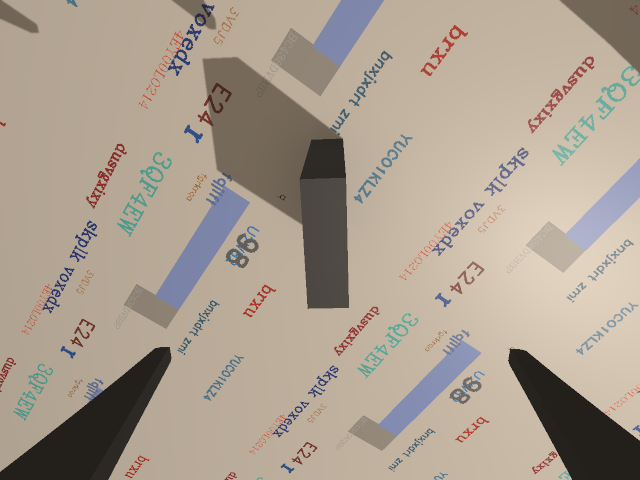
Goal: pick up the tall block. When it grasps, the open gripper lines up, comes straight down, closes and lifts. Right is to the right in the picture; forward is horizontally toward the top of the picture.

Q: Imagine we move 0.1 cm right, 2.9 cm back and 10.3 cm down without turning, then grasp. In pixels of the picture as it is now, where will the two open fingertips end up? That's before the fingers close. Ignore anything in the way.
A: (252, 273) and (425, 273)

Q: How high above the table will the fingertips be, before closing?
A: 6.5 cm

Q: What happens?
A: It's held firmly, and lifts cleanly.
